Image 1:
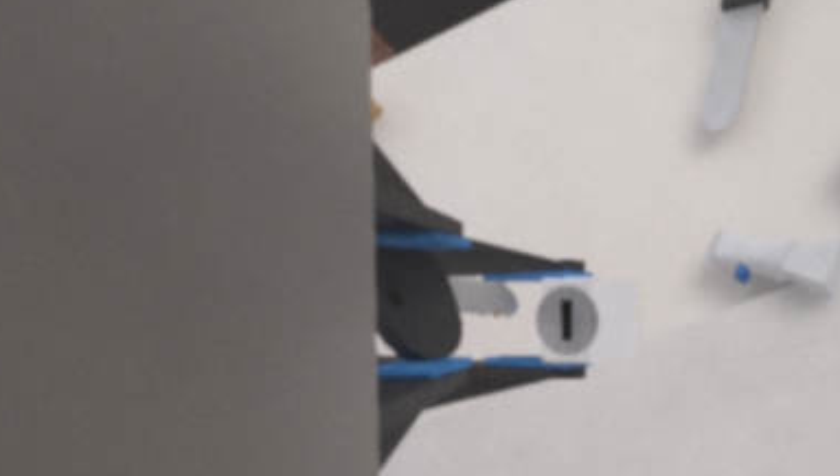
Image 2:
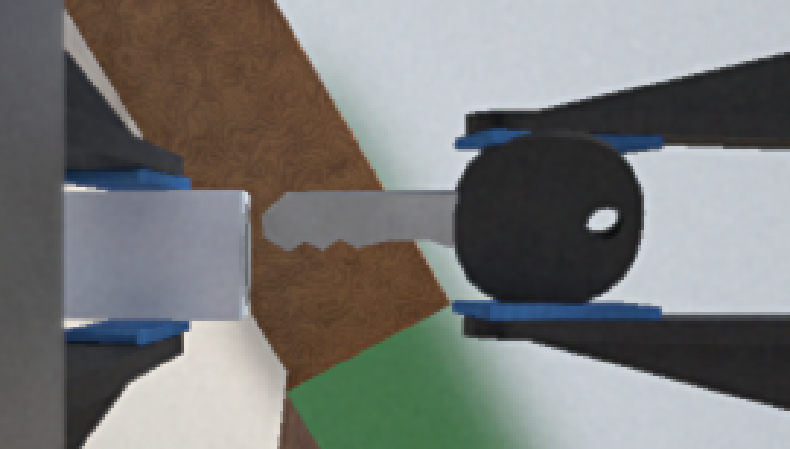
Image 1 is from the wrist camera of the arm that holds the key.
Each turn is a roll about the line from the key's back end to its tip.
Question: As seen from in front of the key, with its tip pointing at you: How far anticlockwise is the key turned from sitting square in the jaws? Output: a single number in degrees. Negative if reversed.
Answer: -23
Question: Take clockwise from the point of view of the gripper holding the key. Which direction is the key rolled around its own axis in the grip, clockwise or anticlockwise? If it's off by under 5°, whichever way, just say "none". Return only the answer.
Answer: Anticlockwise
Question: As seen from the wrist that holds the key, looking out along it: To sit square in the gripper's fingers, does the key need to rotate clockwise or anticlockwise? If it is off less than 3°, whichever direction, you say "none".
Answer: Clockwise
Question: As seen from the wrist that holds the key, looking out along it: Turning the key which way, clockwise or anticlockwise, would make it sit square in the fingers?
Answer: Clockwise
